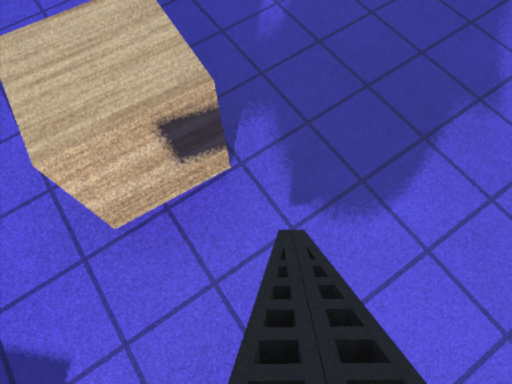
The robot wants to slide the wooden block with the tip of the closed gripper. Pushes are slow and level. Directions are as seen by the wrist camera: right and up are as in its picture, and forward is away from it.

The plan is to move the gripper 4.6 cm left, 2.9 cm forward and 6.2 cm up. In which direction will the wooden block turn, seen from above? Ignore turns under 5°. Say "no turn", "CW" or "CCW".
CCW
